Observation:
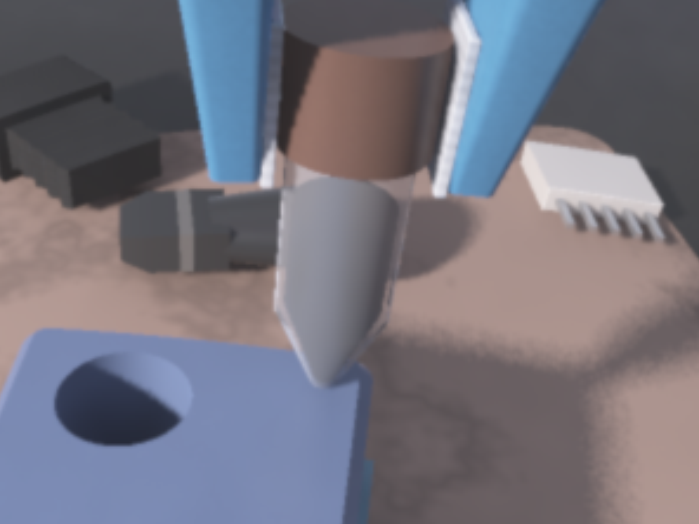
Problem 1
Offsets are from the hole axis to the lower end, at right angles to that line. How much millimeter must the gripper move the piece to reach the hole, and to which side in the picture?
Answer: 23.2 mm to the left

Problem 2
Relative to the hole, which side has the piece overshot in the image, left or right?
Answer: Right

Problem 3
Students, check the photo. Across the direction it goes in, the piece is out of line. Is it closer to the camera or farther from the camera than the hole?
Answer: Farther

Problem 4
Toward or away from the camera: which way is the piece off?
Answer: Away from the camera
